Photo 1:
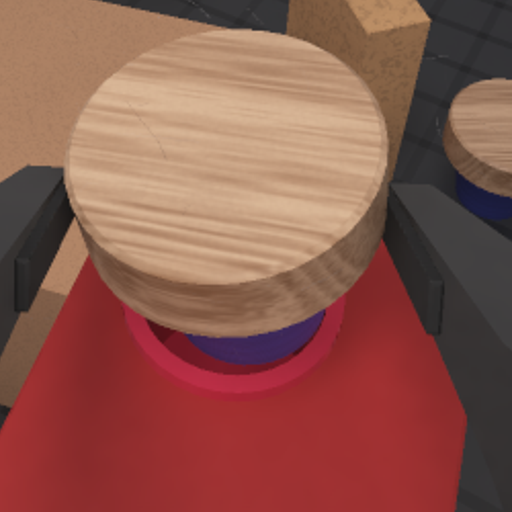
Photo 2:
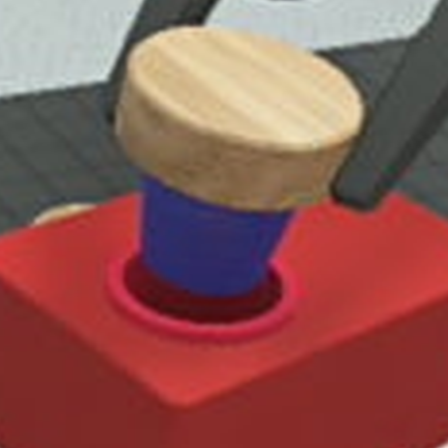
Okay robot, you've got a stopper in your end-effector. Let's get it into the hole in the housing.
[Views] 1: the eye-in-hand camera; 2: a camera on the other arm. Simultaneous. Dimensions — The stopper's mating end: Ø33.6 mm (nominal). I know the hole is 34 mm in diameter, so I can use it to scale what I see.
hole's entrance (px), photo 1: x=232, y=284
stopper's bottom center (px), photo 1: x=249, y=291
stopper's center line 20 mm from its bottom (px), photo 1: x=237, y=224
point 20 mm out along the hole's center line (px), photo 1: x=237, y=218
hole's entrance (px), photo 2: x=202, y=281
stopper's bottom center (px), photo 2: x=201, y=255
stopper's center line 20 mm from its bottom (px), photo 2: x=222, y=175
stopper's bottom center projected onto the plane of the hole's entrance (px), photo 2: x=200, y=270
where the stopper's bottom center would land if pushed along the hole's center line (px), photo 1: x=248, y=302
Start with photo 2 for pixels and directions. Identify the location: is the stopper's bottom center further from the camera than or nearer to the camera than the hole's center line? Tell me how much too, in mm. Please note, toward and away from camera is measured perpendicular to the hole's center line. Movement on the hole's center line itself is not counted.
4.3 mm further
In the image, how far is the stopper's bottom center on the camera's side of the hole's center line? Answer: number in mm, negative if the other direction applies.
-4.3
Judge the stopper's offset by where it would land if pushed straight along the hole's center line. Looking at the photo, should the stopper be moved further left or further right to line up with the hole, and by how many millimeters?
Further right, 0.8 mm
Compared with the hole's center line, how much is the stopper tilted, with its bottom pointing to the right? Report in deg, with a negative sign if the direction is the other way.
-7
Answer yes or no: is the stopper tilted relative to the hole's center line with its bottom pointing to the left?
yes
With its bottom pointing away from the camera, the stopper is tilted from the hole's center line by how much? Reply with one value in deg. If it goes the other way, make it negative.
4
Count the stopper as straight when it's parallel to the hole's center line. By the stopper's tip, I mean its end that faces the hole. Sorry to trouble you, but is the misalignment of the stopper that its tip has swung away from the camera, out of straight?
Yes
